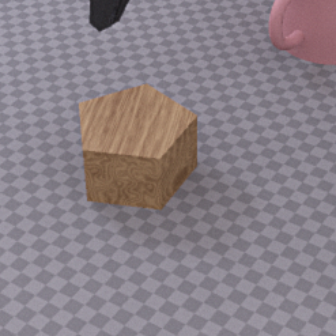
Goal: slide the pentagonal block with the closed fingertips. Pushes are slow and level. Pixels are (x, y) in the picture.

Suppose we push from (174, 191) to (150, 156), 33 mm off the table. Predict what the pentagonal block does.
It slides along with almost no turn.
